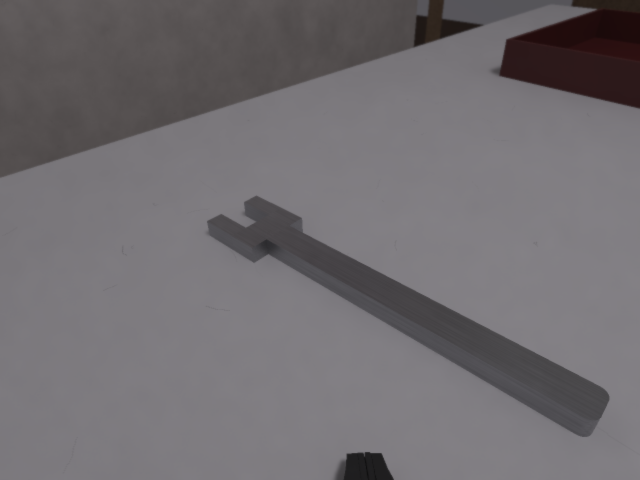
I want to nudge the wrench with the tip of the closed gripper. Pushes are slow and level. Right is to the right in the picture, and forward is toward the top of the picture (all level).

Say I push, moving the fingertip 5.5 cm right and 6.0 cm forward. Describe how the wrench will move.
It slides, and turns counterclockwise by about 15° (seen from above).

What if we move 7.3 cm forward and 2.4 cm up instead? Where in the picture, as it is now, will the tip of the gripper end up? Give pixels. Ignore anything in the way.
[351, 247]
